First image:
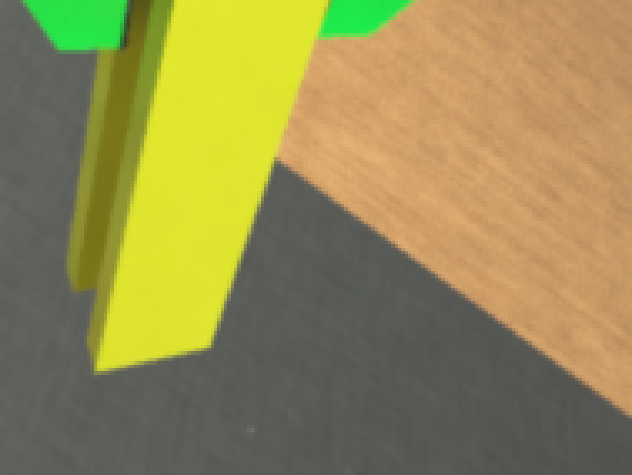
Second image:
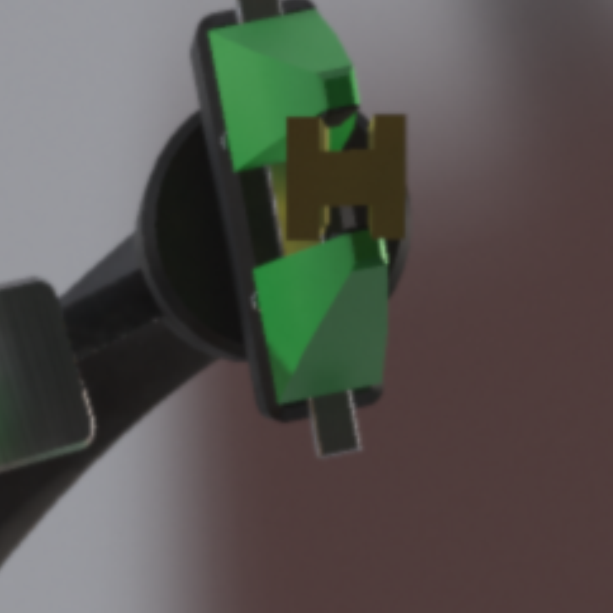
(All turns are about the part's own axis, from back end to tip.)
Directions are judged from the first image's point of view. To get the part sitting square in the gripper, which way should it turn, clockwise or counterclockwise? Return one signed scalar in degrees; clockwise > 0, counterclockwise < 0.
10.6
